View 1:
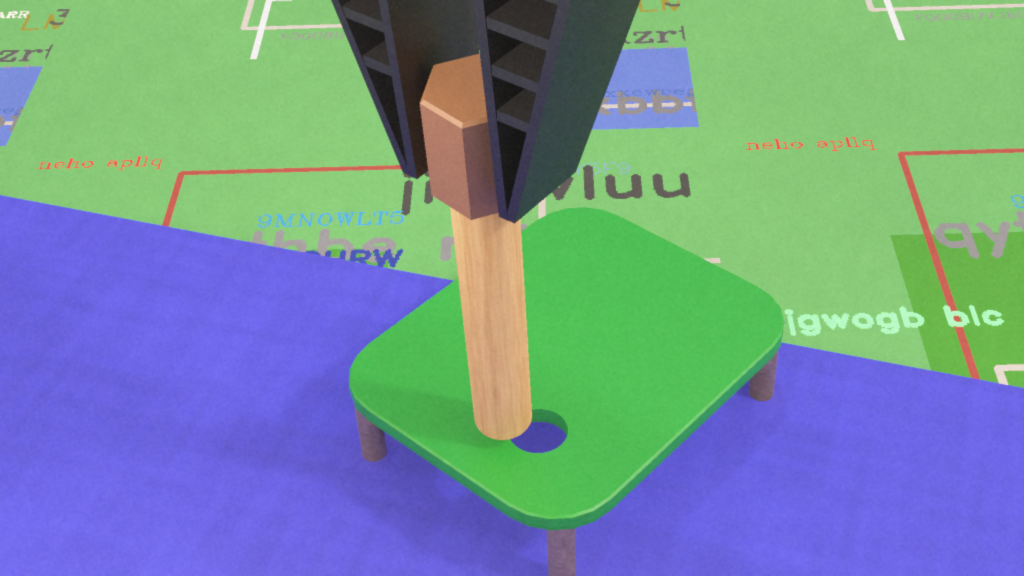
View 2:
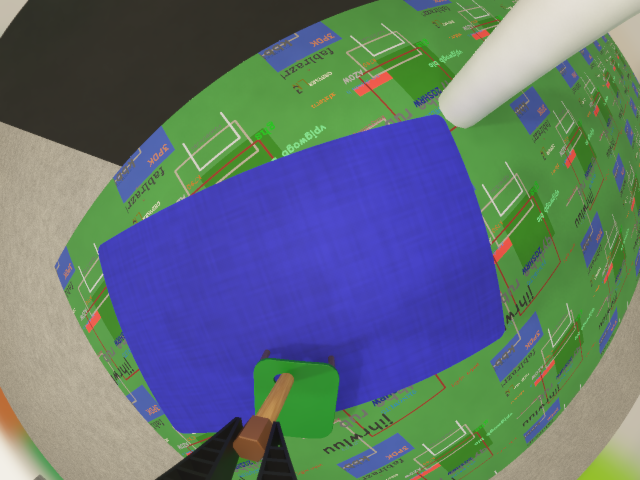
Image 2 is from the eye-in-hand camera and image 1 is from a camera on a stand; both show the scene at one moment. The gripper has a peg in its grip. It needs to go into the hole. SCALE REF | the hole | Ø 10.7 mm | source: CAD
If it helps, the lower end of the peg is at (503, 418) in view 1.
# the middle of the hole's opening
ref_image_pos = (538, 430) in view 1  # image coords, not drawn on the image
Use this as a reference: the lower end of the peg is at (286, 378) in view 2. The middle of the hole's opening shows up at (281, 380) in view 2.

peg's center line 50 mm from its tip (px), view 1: (486, 227)

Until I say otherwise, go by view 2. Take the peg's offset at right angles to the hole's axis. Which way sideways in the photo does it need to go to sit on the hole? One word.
left

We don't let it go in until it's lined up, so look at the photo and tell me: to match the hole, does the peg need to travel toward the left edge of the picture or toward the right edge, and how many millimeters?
Toward the left edge, 3.6 mm
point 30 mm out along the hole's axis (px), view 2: (274, 405)

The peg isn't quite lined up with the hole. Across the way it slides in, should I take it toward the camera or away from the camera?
away
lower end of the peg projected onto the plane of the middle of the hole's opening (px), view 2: (287, 376)

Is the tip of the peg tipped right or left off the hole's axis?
right

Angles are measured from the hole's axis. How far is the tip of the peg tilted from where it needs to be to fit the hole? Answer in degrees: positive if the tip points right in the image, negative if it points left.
+6°

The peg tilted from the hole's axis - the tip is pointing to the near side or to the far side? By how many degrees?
far side, 5°
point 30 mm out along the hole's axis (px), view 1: (533, 306)
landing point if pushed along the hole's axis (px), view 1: (504, 432)
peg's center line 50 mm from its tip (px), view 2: (266, 417)
